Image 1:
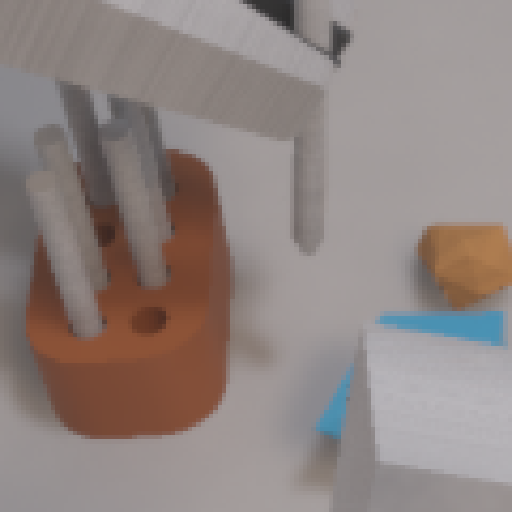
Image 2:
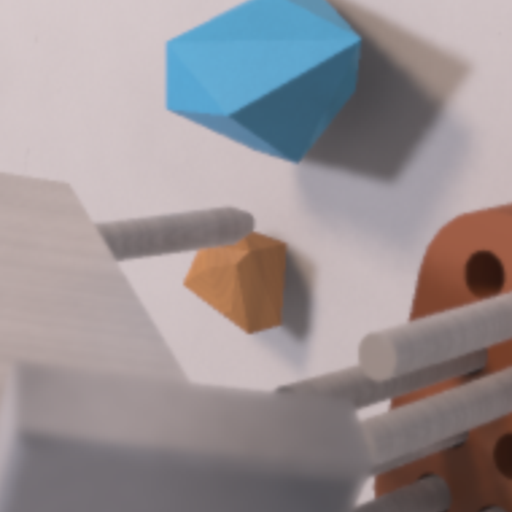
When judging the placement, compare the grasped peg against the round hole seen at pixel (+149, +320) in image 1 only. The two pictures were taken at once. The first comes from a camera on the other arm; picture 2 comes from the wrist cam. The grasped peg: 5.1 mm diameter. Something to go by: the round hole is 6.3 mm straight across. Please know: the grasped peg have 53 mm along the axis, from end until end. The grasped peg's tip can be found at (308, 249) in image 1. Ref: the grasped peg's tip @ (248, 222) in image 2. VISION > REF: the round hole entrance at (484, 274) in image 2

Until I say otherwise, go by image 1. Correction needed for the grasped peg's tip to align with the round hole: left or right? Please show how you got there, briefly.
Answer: Tip at (308, 249), round hole at (149, 320)
Gap along the axis ≈ 13.9 mm
Pushed straight in, it lands at (317, 306)
Its miss has a component of 167.8 px right
Scale that way ≈ 5.98 px/mm
Offset = 167.8 / 5.98 = 28.1 mm
Answer: left

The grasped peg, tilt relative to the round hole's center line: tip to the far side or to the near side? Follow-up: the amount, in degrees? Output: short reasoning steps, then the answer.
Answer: Tip at (308, 249)
30 mm back along its center line: (311, 102)
If it were straight, that would be at (285, 109)
The difference has a component of 3.2 px to the far side
At about 4.45 px/mm, that's 3.2 / 4.45 = 0.7 mm
Its tail end leans asin(0.7 / 30) = 1° that way, so its tip points to the near side
Answer: 1° to the near side
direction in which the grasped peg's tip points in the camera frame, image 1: [-0.03, 0.71, 0.70]
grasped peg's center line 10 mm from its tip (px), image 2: (186, 231)
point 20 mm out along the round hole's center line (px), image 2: (384, 301)
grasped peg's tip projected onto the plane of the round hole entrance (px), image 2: (319, 211)

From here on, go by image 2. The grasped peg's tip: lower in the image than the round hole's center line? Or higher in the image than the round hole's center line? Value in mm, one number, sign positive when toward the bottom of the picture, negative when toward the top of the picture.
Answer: -12.8
